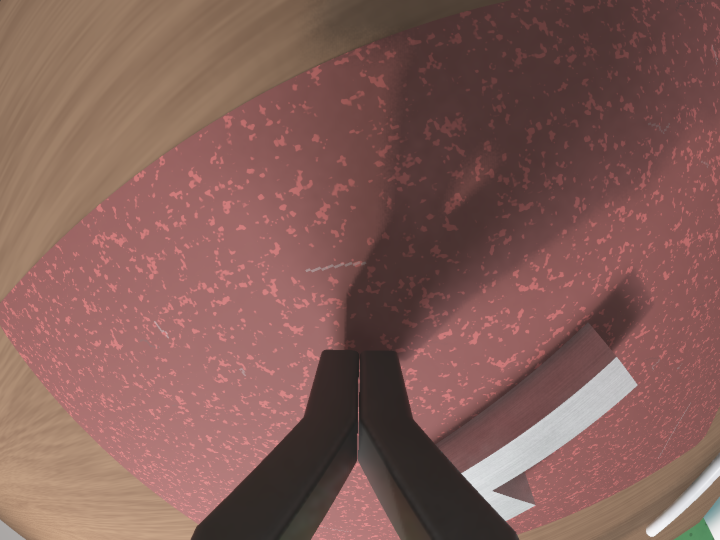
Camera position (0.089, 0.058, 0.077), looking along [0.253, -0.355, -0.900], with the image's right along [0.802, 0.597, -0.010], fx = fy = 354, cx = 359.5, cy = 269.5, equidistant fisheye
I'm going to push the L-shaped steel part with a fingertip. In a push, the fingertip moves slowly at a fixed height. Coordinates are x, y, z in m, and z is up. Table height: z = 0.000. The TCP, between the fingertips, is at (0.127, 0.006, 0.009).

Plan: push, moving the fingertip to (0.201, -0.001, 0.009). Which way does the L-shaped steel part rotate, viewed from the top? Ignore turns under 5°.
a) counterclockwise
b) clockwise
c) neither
a
